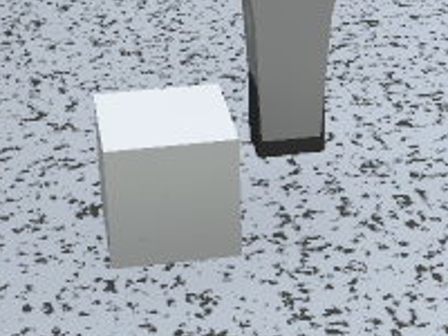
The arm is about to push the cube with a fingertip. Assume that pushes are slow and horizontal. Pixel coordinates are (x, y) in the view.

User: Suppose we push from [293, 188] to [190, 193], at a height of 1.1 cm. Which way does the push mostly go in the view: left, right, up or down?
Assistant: left

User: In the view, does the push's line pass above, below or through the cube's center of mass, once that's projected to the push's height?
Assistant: Through it

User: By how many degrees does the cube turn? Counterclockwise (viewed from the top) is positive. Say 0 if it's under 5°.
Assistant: 0
